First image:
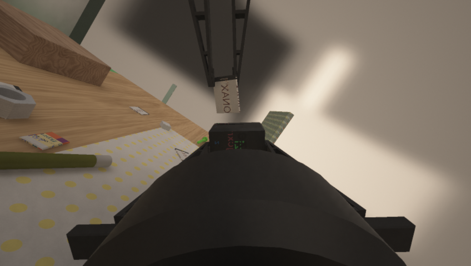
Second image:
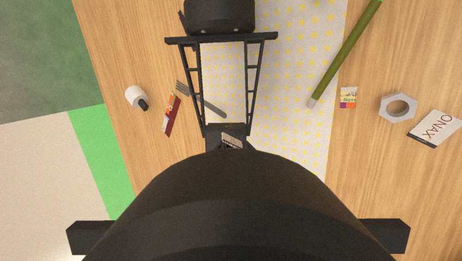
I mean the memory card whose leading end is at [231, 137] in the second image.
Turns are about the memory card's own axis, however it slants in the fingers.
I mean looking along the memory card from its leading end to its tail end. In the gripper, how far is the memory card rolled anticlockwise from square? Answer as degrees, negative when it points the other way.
29
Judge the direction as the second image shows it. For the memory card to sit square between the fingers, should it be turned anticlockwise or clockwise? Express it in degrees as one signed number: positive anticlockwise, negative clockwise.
29
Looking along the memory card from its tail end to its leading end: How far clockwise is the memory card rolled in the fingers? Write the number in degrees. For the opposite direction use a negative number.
29
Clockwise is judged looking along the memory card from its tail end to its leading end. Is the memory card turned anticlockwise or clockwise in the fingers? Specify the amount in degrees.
29° clockwise
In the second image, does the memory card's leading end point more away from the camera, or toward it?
away
